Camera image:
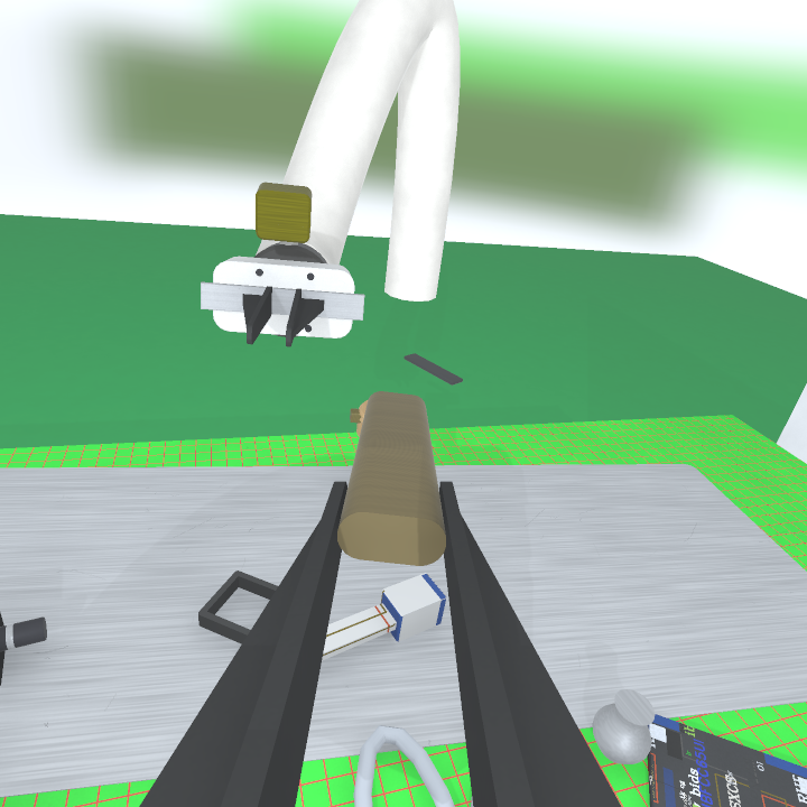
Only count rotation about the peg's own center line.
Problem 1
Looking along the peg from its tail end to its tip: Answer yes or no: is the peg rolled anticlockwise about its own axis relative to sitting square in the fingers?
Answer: No
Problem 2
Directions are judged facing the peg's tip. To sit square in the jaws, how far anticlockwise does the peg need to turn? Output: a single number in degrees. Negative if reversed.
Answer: -6.9
